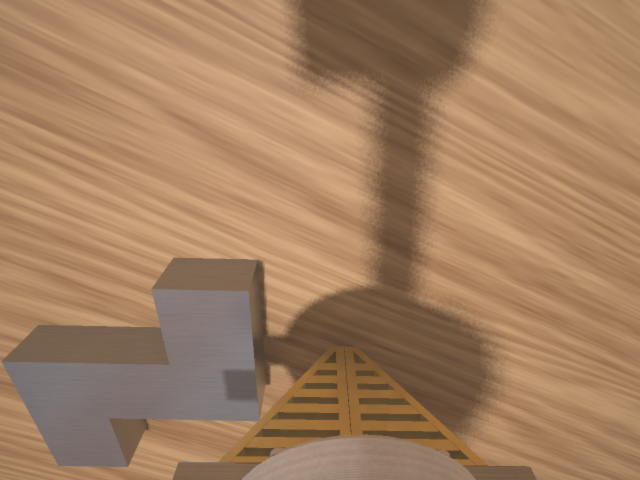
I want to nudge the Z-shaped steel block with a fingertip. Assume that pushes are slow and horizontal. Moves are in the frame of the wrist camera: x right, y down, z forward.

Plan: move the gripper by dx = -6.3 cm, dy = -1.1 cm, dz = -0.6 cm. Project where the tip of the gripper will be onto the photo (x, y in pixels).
(160, 326)

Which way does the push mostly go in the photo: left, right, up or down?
left

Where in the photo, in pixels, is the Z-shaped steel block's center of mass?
(148, 372)

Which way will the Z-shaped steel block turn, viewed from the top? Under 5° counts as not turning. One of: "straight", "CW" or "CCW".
CCW

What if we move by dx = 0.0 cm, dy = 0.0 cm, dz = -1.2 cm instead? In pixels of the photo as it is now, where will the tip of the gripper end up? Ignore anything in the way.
(346, 364)

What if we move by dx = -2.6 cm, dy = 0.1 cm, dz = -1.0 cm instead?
(266, 364)

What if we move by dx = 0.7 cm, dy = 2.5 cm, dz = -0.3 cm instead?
(363, 426)
